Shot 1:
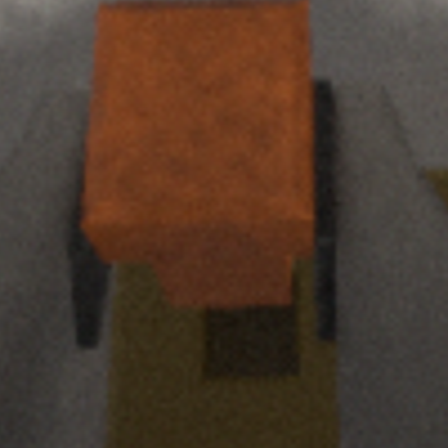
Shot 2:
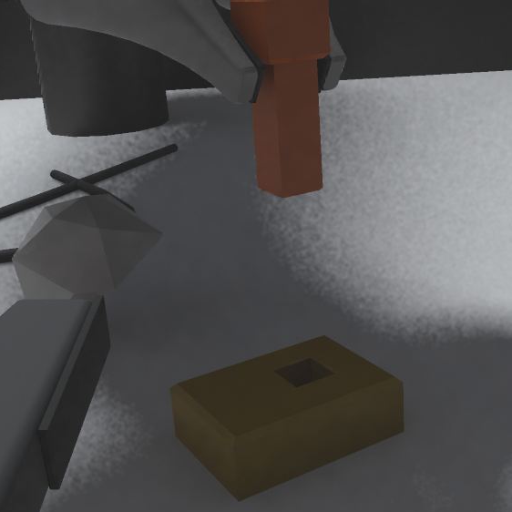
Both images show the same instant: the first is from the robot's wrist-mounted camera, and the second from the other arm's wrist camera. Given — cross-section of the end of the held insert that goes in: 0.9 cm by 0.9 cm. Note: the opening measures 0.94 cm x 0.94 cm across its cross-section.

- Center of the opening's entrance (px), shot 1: (251, 324)
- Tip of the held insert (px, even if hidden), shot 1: (233, 243)
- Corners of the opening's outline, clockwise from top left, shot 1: (205, 275), (298, 272), (299, 376), (202, 379)
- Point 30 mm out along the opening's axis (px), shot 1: (235, 258)
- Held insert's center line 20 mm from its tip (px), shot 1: (216, 174)
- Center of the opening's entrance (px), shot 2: (304, 370)
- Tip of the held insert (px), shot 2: (290, 190)
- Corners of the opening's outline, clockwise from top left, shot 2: (272, 368), (310, 356), (335, 372), (297, 386)
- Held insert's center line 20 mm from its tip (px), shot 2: (283, 83)
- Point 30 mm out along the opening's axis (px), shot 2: (295, 232)
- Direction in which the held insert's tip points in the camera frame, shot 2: [0.05, 0.94, 0.34]
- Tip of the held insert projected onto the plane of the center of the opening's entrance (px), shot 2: (301, 369)
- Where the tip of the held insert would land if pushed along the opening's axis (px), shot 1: (254, 331)
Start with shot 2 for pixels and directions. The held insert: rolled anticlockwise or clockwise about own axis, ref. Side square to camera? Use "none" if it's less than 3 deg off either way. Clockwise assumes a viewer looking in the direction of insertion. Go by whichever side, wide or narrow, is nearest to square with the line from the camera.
Anticlockwise
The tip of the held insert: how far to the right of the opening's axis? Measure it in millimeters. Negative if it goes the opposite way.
-1
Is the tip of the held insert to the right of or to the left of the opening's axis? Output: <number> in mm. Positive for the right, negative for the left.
-1
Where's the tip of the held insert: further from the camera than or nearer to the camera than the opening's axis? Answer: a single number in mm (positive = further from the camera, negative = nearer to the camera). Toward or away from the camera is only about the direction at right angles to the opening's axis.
0
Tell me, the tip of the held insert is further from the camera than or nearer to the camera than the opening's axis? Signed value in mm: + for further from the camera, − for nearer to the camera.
0
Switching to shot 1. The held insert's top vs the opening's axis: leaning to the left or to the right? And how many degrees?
0 deg
